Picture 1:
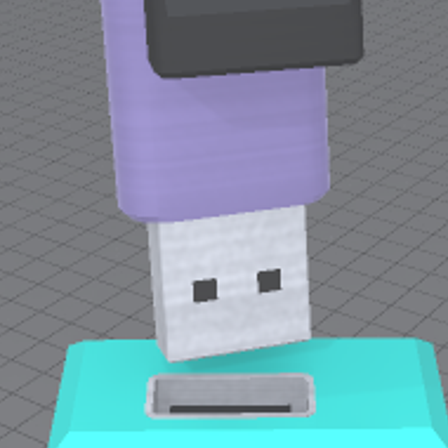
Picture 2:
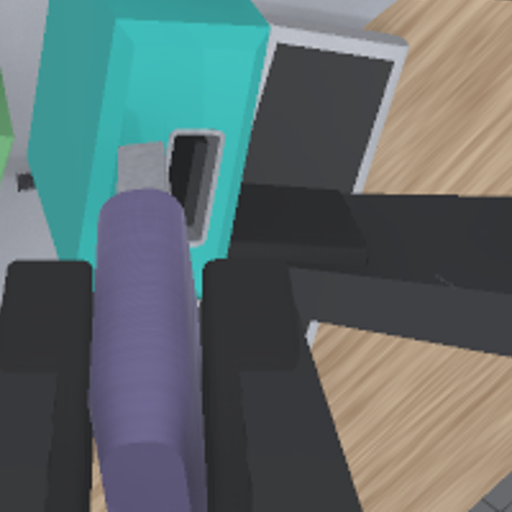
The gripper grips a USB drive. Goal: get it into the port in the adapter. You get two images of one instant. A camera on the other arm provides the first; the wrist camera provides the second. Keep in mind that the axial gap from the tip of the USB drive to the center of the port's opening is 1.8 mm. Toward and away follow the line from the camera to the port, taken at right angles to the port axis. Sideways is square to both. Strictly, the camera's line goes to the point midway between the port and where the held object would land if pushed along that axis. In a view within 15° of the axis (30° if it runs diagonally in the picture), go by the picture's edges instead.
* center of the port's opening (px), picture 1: [230, 395]
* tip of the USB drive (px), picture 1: [233, 343]
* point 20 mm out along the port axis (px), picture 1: [227, 171]
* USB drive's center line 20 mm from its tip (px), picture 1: [218, 103]
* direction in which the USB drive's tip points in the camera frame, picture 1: [0.05, 0.96, 0.26]
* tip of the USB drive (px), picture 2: [148, 194]
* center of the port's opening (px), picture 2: [188, 188]
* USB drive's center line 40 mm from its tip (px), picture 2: [149, 484]
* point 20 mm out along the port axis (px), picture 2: [244, 302]
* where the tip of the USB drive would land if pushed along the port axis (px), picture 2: [144, 185]
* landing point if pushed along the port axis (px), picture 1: [234, 362]
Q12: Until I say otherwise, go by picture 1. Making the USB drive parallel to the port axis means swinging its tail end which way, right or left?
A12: right
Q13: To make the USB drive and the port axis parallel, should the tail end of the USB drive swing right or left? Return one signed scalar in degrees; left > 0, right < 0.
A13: -3
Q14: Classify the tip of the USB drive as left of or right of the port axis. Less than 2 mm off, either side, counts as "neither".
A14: neither
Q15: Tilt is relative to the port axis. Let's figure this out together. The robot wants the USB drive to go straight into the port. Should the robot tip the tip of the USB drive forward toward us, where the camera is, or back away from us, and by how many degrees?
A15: Back away from us, 13 degrees.
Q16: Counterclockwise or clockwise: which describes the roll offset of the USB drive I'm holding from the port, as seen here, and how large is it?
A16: Counterclockwise, 17°.
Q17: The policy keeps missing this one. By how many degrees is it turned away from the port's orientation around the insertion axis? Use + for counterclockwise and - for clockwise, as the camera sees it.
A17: 17°
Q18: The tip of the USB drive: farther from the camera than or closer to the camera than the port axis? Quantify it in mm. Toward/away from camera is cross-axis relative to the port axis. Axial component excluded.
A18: farther, 5 mm
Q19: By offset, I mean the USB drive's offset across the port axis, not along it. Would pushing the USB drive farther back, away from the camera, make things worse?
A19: Yes
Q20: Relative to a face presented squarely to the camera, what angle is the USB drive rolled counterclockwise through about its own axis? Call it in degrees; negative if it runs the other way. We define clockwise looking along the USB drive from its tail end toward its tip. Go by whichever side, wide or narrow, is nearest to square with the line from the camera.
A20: +14
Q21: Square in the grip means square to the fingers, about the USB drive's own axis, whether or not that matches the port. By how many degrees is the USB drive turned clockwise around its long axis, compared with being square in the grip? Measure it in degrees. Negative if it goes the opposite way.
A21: -7
